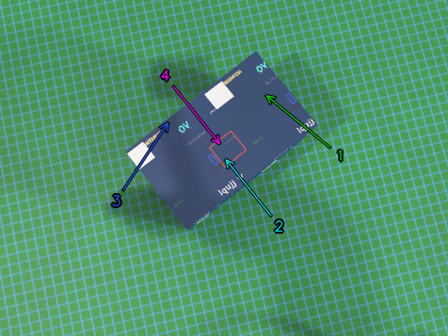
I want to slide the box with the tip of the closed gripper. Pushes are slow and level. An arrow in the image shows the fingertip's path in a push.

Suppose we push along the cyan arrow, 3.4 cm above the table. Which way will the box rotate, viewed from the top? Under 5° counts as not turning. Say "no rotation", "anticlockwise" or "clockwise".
no rotation
